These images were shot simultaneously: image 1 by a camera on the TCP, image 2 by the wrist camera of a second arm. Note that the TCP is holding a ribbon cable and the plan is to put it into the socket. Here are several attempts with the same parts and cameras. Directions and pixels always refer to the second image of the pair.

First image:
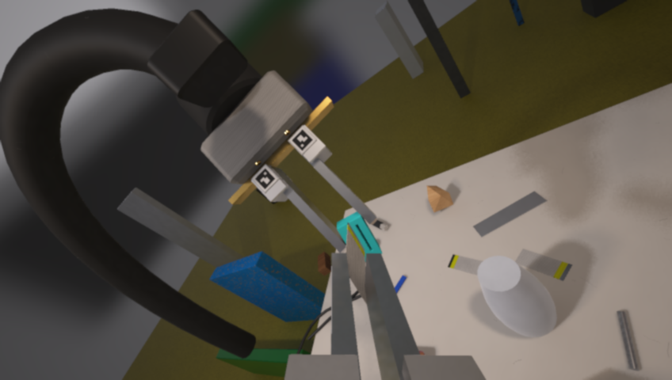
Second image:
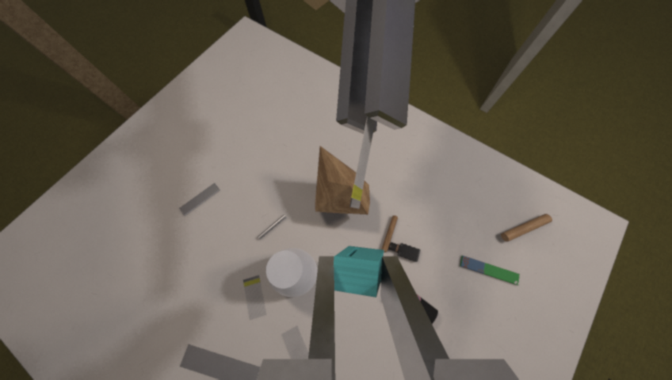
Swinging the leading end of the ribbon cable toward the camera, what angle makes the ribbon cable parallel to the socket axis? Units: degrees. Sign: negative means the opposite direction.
-1

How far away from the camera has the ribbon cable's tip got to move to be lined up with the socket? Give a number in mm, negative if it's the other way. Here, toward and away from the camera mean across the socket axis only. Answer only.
14

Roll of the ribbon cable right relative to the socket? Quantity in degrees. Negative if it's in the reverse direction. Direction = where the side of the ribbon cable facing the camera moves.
0
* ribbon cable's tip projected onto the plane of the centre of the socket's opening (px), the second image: (351, 257)
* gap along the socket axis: 23 mm

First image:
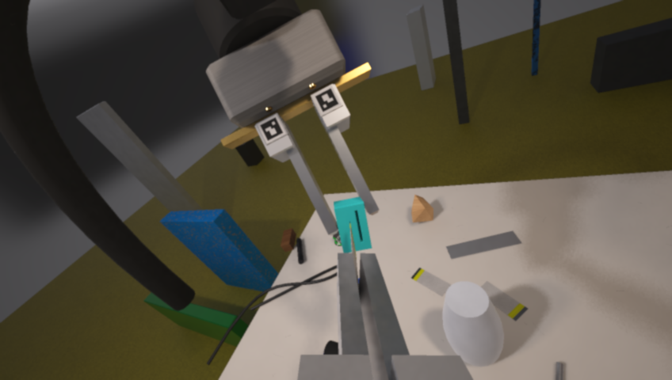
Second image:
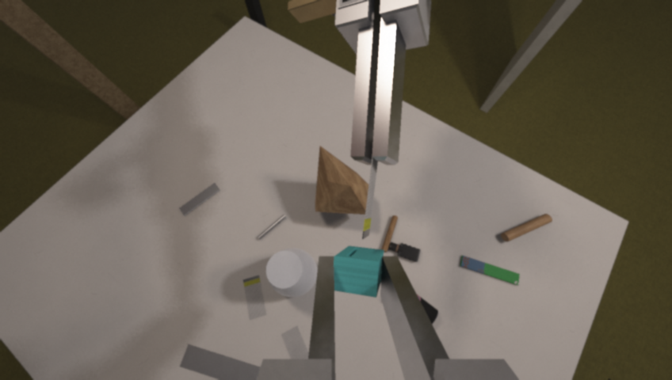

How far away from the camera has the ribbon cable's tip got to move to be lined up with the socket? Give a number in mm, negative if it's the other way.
-2

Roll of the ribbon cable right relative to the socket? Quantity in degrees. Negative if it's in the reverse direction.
-1
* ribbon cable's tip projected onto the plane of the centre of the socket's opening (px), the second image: (364, 252)
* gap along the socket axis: 8 mm

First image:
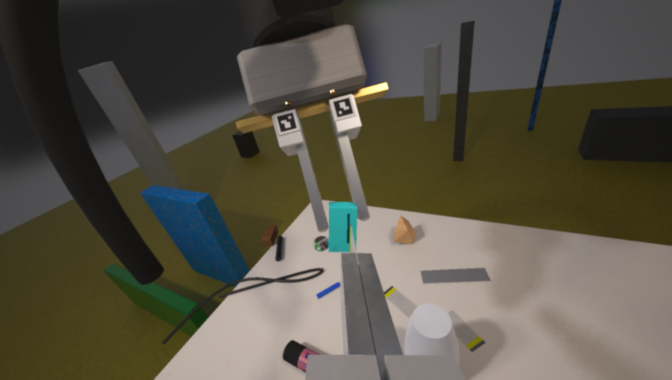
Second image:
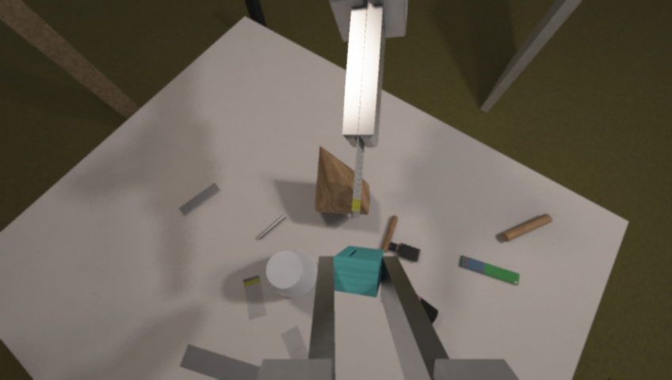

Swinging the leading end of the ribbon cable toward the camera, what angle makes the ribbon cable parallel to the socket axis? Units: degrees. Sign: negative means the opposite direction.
0

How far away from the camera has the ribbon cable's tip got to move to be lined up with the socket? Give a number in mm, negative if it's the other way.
0

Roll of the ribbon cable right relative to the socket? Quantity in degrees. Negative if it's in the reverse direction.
0
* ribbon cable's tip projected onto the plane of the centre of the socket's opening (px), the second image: (353, 251)
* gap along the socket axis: 18 mm

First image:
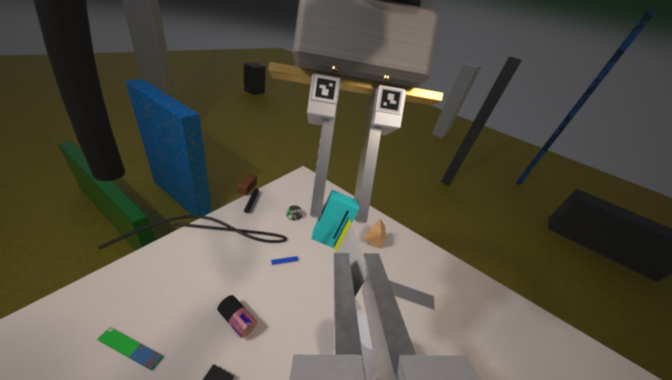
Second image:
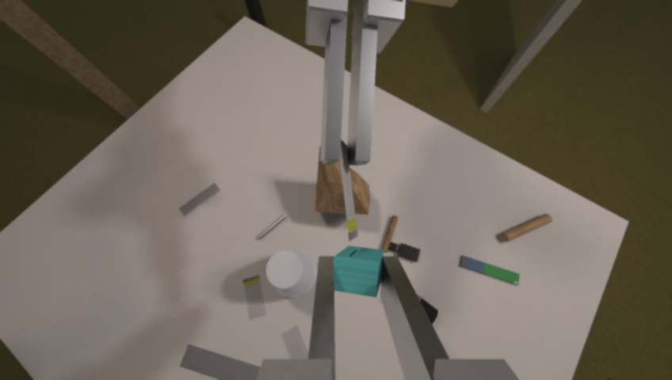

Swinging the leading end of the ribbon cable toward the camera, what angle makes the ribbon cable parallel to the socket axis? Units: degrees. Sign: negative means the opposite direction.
-2

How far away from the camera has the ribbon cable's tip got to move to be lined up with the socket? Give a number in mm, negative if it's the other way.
0

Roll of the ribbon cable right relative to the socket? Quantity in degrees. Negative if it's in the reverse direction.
0
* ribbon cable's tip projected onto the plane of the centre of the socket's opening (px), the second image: (352, 251)
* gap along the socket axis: 7 mm

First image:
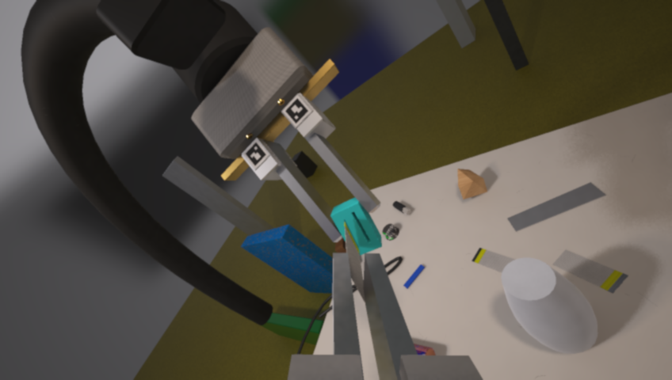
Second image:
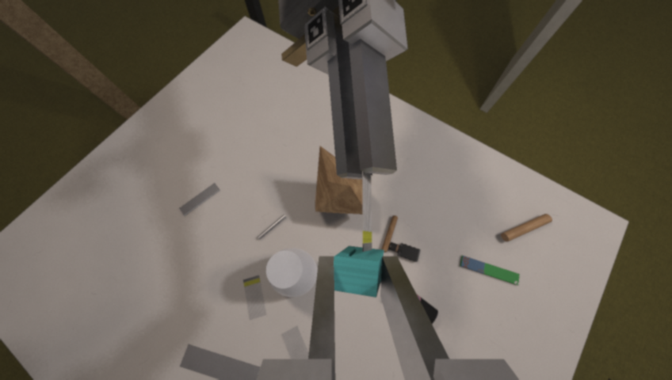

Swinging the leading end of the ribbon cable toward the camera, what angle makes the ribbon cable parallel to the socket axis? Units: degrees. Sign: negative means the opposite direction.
-7

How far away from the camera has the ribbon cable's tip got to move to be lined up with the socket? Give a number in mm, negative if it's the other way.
1

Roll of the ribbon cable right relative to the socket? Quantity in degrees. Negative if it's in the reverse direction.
-4
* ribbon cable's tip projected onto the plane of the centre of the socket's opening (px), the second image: (367, 253)
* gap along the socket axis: 2 mm

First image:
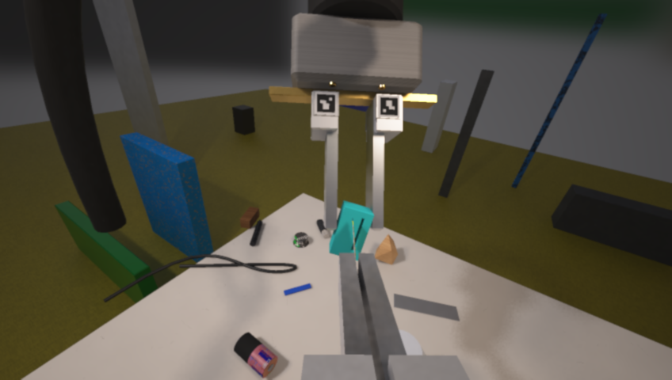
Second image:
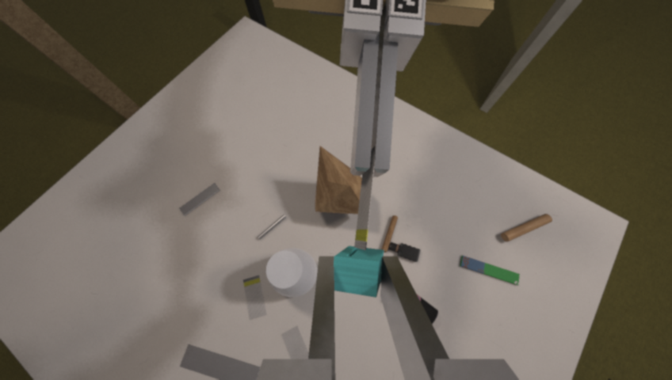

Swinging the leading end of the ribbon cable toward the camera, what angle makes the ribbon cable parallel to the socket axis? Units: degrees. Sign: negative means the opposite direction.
-8

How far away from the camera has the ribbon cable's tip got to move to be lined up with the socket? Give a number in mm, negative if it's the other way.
2

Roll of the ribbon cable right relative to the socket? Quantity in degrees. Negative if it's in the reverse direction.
23
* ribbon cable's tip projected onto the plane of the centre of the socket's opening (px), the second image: (359, 253)
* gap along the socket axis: 2 mm
